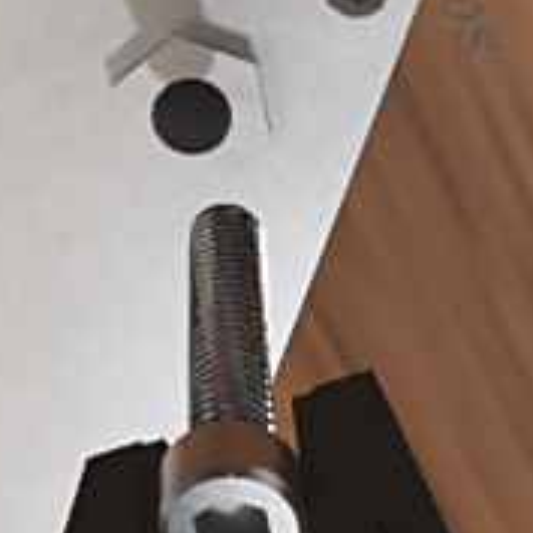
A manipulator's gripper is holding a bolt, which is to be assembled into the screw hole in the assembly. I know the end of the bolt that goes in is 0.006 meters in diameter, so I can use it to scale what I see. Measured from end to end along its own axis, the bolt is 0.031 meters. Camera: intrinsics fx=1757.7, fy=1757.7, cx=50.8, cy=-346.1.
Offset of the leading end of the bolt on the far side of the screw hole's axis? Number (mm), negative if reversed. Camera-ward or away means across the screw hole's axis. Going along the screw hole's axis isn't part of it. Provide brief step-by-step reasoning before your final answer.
Tip at [226, 232], screw hole at [191, 116]
Gap along the axis ≈ 9.8 mm
Pushed straight in, it lands at [226, 178]
Its miss has a component of 60.7 px further from the camera
Scale that way ≈ 11.18 px/mm
Offset = 60.7 / 11.18 = 5.4 mm
So: +5.4
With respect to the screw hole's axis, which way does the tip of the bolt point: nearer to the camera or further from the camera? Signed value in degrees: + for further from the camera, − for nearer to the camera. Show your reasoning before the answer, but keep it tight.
If it were straight, the bolt would be seen about 27° from end-on
It's seen about 35° from end-on
Its rear end leans 35 - 27 = 8° further from the camera, so its tip points nearer to the camera
So: -8
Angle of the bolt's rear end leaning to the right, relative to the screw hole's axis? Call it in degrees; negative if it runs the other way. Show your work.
Tip at [226, 232]
30 mm back along its center line: [232, 519]
If it were straight, that would be at [227, 458]
The difference has a component of 6.4 px to the right
At about 15.99 px/mm, that's 6.4 / 15.99 = 0.4 mm
Its rear end leans asin(0.4 / 30) = 1° that way, so its tip points to the left
So: +1
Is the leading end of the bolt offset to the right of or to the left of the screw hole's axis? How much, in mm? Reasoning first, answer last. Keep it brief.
Tip at [226, 232], screw hole at [191, 116]
Gap along the axis ≈ 9.8 mm
Pushed straight in, it lands at [226, 178]
Its miss has a component of 35.4 px to the right
Scale that way ≈ 11.85 px/mm
Offset = 35.4 / 11.85 = 3.0 mm
So: Right, 3.0 mm
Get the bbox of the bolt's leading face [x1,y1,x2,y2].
[190, 201, 262, 264]
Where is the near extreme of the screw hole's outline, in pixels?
[192, 78]
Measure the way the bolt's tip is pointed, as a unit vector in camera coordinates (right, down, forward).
[0.08, -0.29, 0.95]
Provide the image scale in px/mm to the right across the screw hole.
11.9
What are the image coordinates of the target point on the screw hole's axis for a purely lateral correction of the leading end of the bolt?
[189, 166]
